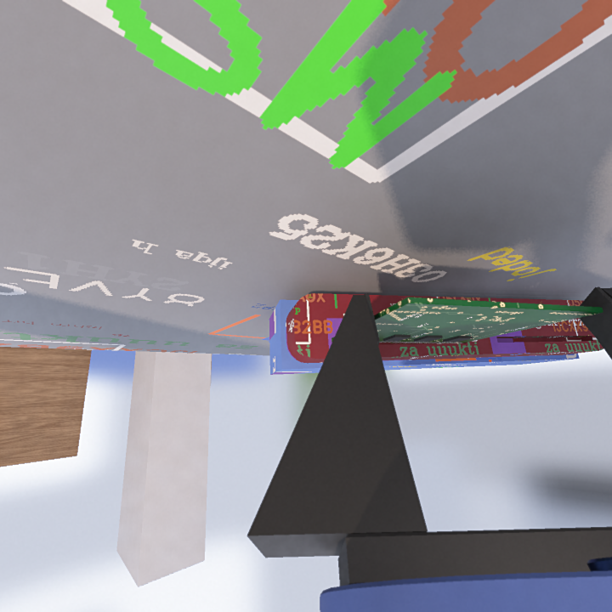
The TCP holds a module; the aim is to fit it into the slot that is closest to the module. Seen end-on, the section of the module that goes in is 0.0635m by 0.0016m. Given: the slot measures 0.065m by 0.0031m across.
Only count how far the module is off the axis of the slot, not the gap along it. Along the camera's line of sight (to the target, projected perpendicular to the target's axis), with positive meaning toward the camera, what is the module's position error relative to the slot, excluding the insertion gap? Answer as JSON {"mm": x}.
{"mm": 6.7}

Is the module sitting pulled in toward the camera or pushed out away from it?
Pulled in toward the camera, 6.7 mm.
